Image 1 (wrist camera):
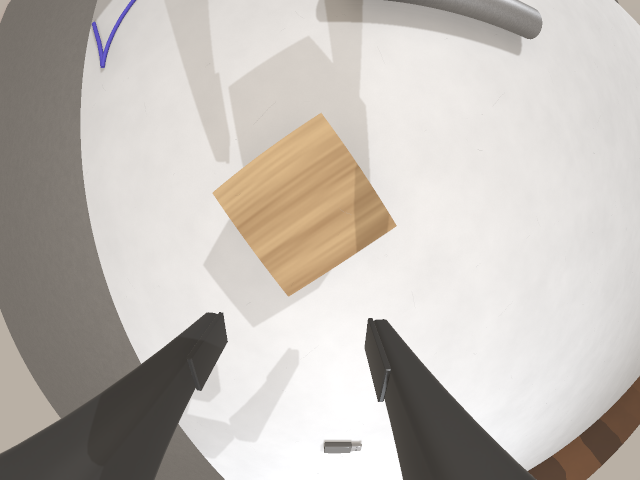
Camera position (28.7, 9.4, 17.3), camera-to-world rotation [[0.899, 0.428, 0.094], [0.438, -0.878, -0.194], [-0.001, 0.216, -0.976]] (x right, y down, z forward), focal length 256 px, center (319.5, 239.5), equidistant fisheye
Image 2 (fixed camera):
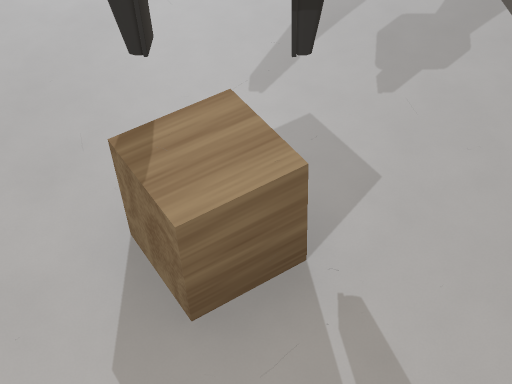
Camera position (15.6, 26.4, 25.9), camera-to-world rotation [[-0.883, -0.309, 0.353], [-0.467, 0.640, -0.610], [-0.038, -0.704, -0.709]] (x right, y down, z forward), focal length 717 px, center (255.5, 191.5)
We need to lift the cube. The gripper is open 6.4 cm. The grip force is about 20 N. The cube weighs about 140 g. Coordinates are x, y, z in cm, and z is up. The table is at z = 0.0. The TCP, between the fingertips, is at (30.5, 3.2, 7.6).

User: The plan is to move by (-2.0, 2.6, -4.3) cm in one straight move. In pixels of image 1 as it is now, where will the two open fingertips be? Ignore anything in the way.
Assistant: (233, 238) and (344, 241)

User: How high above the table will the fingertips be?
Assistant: 3.3 cm

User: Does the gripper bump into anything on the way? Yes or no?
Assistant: Yes
